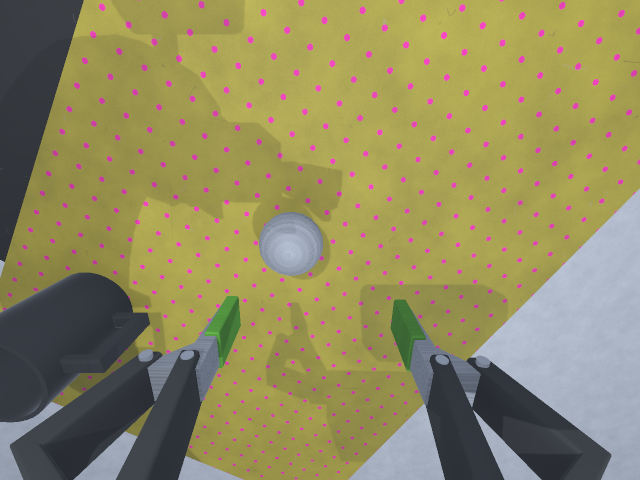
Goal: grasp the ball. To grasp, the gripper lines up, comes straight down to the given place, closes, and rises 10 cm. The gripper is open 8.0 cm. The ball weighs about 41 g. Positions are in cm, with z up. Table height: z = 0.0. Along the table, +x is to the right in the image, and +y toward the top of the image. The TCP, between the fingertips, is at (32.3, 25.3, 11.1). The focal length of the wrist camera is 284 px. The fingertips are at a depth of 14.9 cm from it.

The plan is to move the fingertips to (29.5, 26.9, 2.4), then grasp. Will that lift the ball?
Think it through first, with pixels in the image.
Open fingertips: (230, 233) and (331, 235)
Their height above the table: 2.4 cm
Way in: clear.
The fingers overlap it by 2.7 cm from their tips.
Width at the pads: 5.0 cm
Once gripped, the pads press on it head-on.
Weight: about 41 g
Center of mass: (291, 243), 0.8 cm horizontally from the middle of where it's gripped
The pads can hold that.
Answer: Yes.

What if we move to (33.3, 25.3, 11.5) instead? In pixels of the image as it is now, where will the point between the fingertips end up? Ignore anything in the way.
(334, 317)

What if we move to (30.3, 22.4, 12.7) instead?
(274, 381)

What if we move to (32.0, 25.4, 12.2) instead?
(308, 324)

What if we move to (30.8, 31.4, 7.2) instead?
(289, 185)
